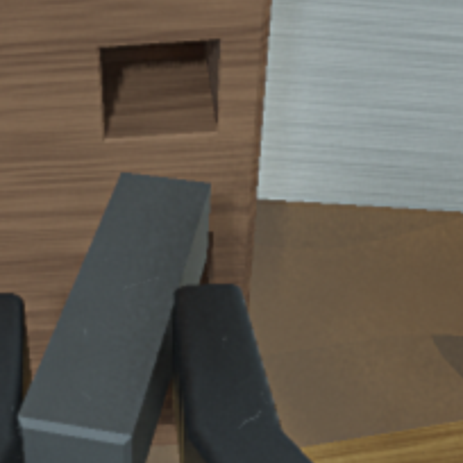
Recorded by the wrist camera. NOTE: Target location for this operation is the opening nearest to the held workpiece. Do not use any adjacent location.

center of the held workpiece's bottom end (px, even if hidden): x=165, y=212
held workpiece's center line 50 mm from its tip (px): x=88, y=428
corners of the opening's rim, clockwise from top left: x=99, y=48, x=220, y=40, x=217, y=133, x=104, y=140
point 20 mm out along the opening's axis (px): x=169, y=176
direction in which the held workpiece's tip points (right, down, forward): [0.25, -0.63, 0.73]
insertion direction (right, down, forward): [-0.02, -0.78, 0.63]
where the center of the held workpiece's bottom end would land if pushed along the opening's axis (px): x=157, y=132
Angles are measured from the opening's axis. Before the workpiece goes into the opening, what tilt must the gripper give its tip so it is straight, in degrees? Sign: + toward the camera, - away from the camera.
+12.2°
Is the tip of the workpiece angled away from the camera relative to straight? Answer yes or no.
yes
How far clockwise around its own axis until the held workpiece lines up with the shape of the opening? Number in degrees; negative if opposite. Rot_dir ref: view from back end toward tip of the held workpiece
-1.4
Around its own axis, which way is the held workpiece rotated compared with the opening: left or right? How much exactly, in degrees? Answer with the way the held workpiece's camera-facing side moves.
right, 1.4°
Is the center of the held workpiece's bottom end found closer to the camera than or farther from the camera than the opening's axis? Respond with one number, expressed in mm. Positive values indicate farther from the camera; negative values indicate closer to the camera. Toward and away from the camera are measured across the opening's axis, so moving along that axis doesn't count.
+8.3
